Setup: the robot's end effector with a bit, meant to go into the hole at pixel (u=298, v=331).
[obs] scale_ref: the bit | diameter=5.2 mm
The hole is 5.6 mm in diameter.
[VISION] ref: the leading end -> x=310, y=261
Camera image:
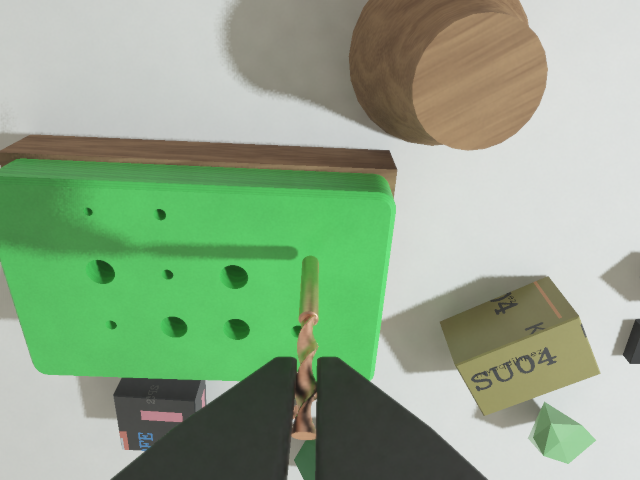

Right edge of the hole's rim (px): x=306, y=332
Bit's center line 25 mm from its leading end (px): x=308, y=310
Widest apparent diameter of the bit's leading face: 13 px
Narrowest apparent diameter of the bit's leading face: 11 px
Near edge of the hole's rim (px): x=298, y=325
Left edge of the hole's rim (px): x=290, y=331
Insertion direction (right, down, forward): [0.00, -0.48, 0.88]
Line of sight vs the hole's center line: 39°
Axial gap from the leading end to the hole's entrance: 5.3 mm
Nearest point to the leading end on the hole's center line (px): x=297, y=341
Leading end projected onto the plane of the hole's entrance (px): x=310, y=253

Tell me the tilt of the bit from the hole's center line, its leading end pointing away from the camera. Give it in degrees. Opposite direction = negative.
0

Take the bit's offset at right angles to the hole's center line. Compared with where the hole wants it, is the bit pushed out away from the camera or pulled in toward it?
Pulled in

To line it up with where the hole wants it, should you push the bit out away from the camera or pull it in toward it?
Push out
